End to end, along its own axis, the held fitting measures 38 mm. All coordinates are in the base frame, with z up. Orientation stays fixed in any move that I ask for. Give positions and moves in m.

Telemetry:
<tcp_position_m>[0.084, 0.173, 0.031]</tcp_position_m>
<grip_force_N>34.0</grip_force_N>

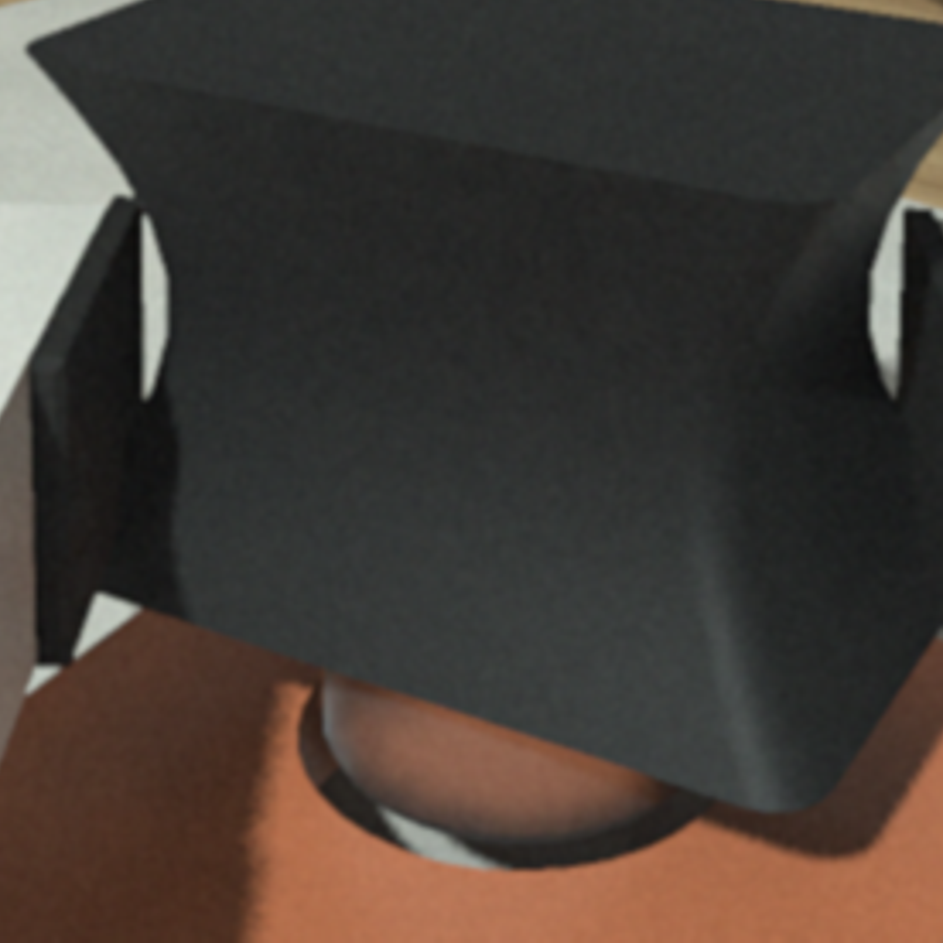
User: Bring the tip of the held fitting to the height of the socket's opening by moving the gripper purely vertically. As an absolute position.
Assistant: [0.084, 0.173, 0.031]

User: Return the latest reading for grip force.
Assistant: 34.0 N
